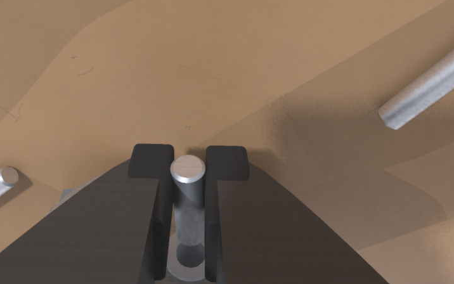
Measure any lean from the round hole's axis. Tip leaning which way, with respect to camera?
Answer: Away from the camera.

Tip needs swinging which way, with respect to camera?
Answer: Toward the camera.

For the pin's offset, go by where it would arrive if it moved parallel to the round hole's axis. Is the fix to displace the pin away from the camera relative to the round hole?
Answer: No

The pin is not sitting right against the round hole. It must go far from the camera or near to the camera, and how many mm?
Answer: Near to the camera, by 3 mm.

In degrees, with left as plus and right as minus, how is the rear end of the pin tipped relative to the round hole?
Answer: +2°

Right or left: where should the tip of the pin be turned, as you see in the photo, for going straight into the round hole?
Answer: left
